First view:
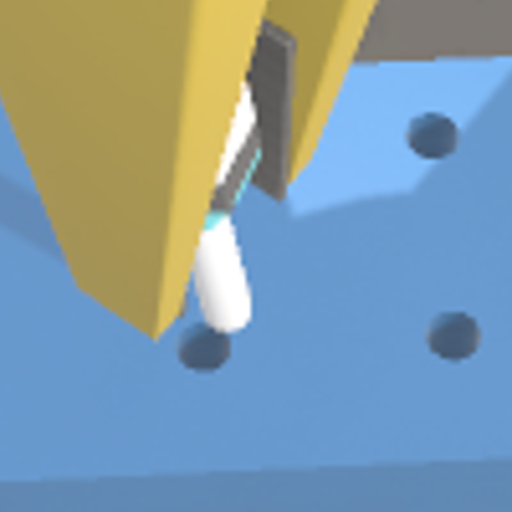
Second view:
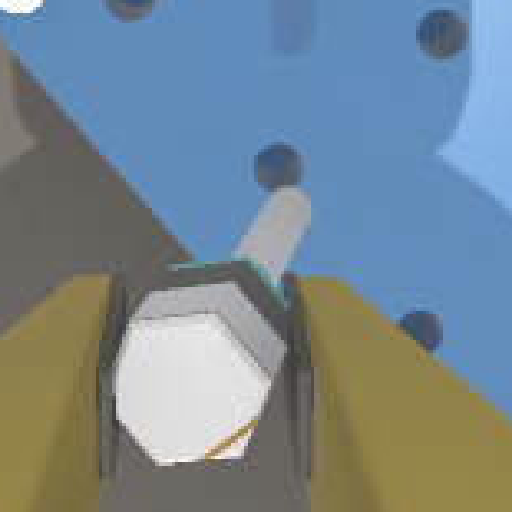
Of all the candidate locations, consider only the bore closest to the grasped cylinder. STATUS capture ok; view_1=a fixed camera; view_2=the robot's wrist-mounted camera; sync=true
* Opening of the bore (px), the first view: [203, 347]
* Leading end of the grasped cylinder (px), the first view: [227, 308]
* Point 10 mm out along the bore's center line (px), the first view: [205, 295]
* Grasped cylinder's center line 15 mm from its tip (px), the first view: [211, 251]
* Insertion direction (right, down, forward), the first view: [0.00, 0.53, 0.85]
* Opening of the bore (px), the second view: [278, 168]
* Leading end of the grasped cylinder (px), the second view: [288, 209]
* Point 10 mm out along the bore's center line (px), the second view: [282, 191]
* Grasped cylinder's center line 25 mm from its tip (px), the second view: [247, 282]
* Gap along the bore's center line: 9 mm
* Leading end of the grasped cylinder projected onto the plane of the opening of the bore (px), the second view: [284, 188]
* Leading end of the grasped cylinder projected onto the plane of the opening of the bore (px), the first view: [225, 353]
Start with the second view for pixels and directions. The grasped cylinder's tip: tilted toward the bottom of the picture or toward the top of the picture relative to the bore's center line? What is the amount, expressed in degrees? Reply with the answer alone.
0.5 degrees up
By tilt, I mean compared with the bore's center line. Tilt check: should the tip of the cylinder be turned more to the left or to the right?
left
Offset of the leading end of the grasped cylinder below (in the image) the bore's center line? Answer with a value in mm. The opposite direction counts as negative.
2
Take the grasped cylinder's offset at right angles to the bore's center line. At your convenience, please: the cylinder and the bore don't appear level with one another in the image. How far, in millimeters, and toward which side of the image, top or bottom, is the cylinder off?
Toward the bottom, 2 mm
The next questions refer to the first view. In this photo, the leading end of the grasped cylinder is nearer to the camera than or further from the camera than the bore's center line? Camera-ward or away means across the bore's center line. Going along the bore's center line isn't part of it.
Nearer
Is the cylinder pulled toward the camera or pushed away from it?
pulled
